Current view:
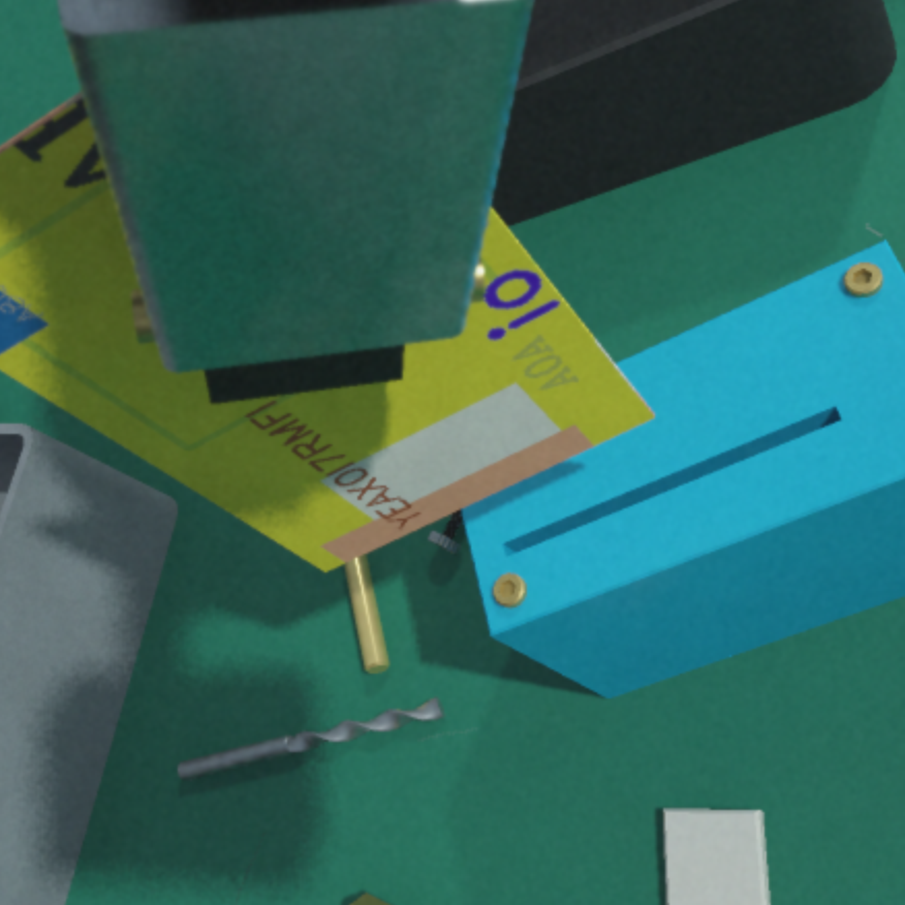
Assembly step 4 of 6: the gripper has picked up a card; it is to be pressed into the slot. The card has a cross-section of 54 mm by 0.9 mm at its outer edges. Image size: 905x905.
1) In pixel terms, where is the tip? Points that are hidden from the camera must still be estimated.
(481,496)
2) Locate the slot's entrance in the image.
(662,485)
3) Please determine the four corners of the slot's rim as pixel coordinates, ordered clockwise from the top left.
(502,543), (835,405), (842,419), (505,557)
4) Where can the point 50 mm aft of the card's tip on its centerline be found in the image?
(277,321)
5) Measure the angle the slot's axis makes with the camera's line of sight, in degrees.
27°
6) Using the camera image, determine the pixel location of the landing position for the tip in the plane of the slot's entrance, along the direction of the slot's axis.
(551,547)
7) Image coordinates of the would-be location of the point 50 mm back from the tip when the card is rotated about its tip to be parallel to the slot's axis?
(276,348)
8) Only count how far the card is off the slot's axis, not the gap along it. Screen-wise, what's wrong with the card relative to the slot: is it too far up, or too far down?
It's too far down on the screen.
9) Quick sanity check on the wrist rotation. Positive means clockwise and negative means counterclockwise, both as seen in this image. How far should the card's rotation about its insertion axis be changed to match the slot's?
2°
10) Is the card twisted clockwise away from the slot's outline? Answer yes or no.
No
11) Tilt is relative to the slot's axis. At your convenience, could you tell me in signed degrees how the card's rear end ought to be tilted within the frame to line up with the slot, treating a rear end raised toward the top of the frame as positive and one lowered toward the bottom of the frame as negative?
-4°
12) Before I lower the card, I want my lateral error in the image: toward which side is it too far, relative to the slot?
The left.
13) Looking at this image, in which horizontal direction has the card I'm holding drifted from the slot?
To the left.
